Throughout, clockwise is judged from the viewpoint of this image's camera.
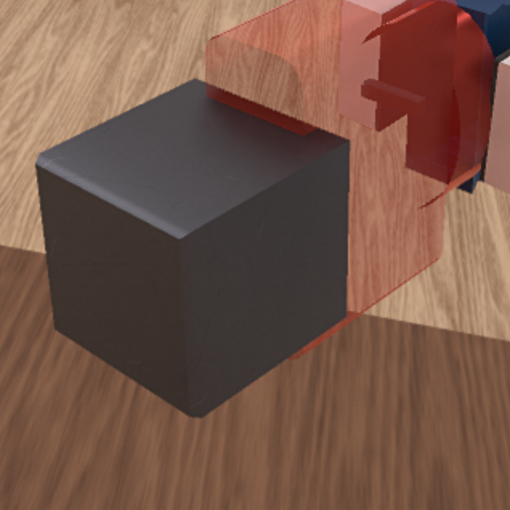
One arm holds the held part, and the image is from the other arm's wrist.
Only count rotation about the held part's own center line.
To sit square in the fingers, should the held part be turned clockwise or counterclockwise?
Clockwise
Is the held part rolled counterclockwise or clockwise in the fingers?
Counterclockwise
